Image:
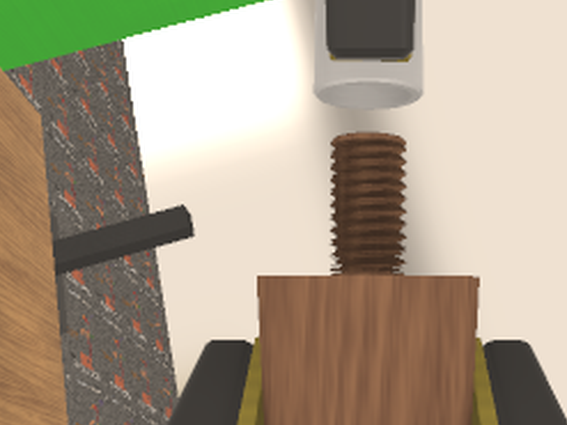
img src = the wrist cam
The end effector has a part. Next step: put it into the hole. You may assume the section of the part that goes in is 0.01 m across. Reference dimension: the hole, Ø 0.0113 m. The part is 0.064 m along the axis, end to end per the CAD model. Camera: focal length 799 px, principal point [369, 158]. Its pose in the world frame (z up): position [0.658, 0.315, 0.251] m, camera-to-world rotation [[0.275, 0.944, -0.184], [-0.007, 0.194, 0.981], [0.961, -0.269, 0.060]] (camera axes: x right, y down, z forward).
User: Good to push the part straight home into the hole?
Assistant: Yes. It's lined up and straight, so guide it straight in.
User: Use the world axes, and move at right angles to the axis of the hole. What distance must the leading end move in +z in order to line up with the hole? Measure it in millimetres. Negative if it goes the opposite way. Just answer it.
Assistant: 0
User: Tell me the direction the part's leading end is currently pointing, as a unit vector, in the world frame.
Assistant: [-0.96, 0.00, 0.28]
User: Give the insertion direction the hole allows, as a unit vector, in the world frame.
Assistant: [-0.96, 0.00, 0.28]
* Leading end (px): [368, 140]
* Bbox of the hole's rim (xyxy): [325, 84, 411, 107]
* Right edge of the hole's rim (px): [411, 96]
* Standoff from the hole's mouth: 6 mm
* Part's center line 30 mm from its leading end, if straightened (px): [367, 382]
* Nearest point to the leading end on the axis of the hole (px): [368, 140]
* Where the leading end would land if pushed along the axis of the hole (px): [368, 96]
